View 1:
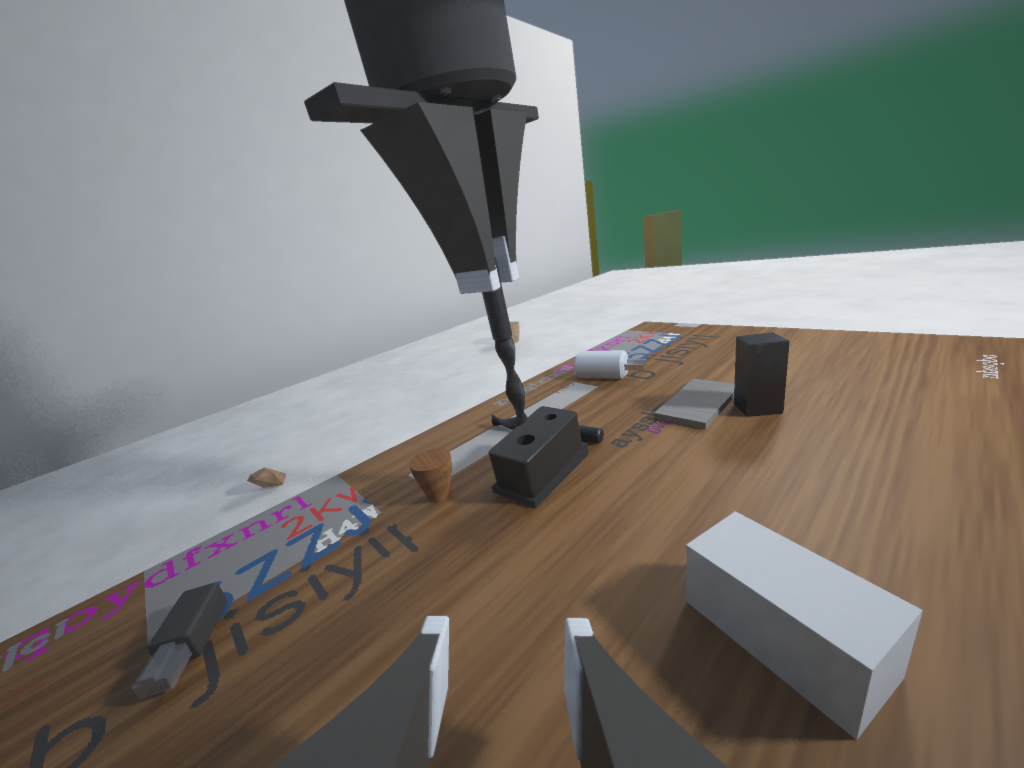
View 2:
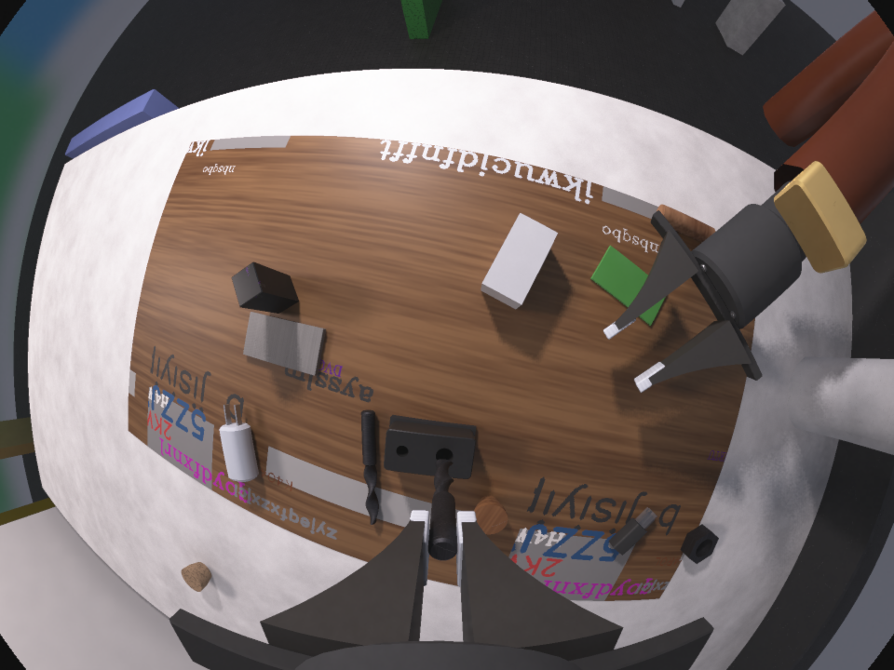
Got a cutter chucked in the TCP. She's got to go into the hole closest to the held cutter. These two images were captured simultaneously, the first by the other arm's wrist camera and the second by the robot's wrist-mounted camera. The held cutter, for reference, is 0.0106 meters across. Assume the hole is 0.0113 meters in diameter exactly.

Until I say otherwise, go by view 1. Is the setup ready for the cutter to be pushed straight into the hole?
Yes. It's lined up and straight, so push it straight in.
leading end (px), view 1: (521, 421)
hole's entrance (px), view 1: (525, 439)
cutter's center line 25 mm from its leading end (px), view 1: (513, 382)
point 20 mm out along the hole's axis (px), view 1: (518, 410)
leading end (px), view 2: (444, 462)
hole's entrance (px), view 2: (444, 456)
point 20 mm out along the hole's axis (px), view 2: (444, 467)
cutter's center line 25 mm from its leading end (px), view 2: (443, 478)
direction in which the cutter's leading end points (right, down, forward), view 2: [0.00, 0.02, 1.00]
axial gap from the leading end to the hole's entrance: 12.4 mm
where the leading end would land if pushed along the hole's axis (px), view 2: (444, 456)
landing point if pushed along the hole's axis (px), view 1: (525, 439)

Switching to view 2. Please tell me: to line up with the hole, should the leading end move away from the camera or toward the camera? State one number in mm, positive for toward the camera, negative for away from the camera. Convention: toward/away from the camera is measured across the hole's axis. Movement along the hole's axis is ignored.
-0.2
